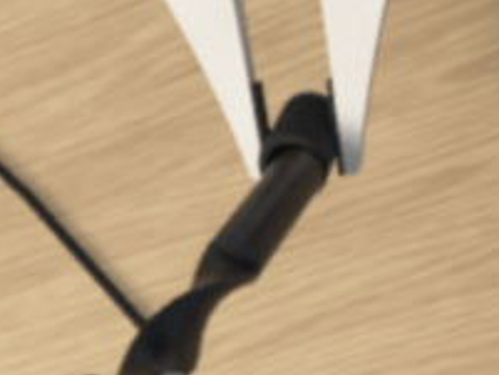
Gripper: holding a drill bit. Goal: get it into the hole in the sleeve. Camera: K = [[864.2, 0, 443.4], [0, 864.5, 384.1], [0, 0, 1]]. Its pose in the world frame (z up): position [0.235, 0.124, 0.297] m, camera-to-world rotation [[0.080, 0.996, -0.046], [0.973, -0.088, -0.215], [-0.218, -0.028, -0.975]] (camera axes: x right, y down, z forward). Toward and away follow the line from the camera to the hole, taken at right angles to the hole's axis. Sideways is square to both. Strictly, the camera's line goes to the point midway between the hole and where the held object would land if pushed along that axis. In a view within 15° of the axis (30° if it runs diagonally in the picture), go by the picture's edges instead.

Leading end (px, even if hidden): [300, 170]
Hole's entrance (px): [292, 168]
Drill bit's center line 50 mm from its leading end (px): [209, 293]
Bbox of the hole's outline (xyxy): [265, 142, 320, 193]
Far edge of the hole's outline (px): [283, 190]
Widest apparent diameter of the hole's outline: 58 px
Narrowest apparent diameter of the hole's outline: 49 px
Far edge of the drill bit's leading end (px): [294, 185]
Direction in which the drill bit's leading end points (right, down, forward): [0.23, -0.65, 0.72]
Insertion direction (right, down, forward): [0.07, -0.65, 0.76]
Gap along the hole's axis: 1 mm
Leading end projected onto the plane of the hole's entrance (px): [301, 168]
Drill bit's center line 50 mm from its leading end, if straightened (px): [248, 292]
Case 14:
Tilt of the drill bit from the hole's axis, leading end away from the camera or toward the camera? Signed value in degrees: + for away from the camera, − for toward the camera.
-5
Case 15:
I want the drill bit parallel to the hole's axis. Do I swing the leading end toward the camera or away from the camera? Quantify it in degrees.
Away, 5 deg
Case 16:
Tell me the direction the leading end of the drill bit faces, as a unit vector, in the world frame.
[-0.66, 0.13, -0.74]
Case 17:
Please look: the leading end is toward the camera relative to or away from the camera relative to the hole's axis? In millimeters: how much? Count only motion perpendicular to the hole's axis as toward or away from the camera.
Toward, 1 mm
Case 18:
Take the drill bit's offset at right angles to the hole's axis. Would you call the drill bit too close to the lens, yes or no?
Yes
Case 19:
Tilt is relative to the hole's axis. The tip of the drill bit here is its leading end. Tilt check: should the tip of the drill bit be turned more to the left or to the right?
left
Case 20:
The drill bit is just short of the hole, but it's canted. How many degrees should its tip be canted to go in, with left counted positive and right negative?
+7°
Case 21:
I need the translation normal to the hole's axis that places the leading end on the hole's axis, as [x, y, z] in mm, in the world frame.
[-0.2, -2.1, 0.3]
